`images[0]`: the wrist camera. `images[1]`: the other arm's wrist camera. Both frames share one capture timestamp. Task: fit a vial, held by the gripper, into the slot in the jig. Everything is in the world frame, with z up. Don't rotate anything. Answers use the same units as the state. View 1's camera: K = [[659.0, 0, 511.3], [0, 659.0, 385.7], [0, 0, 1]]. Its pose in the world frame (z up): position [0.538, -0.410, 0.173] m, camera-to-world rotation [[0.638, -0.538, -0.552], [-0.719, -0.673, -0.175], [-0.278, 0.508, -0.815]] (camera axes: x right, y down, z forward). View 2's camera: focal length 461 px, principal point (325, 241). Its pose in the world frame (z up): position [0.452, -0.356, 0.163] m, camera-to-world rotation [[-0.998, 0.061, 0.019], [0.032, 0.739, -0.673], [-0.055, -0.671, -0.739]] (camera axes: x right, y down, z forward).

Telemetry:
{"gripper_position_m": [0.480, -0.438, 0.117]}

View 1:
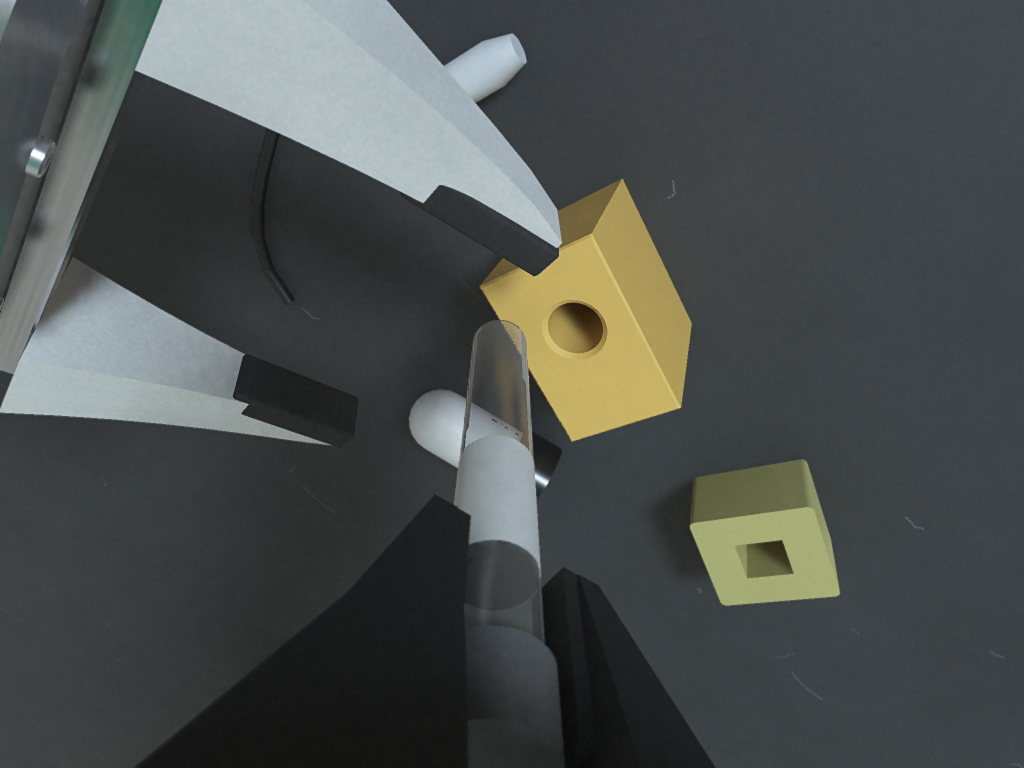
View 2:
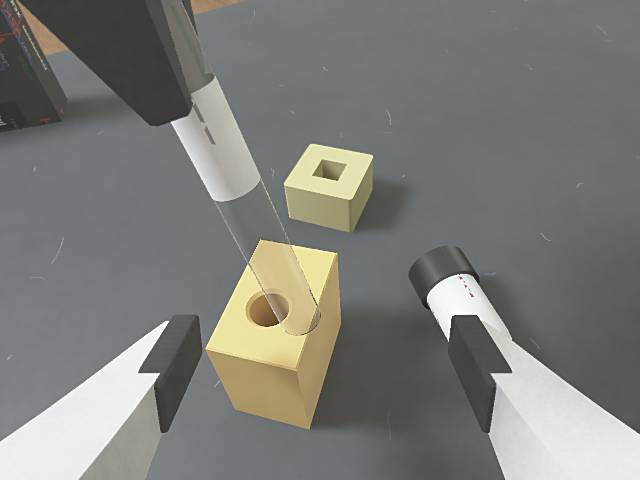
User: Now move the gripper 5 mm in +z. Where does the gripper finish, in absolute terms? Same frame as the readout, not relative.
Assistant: [0.480, -0.438, 0.122]
